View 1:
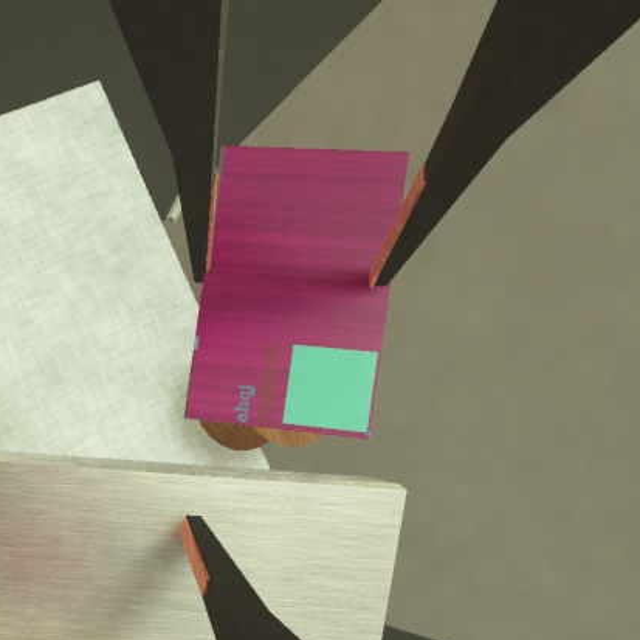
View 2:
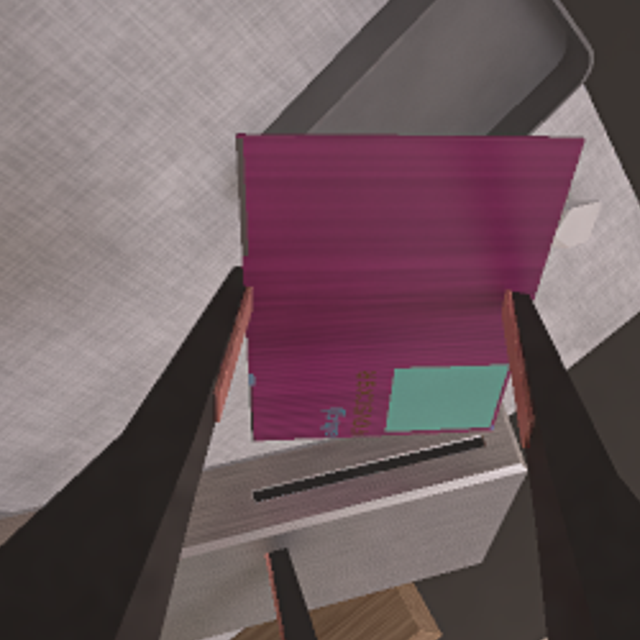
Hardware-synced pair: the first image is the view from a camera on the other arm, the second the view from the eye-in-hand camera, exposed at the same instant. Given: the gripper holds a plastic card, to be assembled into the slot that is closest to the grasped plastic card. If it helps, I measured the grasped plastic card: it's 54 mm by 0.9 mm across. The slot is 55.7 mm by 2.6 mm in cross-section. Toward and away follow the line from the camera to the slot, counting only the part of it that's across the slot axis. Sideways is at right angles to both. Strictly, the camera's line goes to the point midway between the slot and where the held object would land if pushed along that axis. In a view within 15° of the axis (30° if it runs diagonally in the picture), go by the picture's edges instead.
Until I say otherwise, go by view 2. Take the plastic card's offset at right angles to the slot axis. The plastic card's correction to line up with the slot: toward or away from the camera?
Toward
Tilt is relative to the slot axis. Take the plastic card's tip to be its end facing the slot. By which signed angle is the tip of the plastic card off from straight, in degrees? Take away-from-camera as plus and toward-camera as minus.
-8°
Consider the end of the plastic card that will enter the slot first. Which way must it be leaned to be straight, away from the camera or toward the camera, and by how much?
Away from the camera, 8°
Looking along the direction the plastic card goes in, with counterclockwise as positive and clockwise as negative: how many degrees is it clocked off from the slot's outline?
-10°
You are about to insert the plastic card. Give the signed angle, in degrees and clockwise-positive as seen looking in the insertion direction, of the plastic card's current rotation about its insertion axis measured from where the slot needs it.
+10°
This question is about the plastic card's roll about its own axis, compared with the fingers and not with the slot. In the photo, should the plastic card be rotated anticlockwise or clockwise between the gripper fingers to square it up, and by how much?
It should be rotated 8° clockwise between the fingers.
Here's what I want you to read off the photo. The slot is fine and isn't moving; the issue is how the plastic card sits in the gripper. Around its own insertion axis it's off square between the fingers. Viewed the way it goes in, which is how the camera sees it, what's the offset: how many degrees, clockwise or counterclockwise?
8 degrees counterclockwise
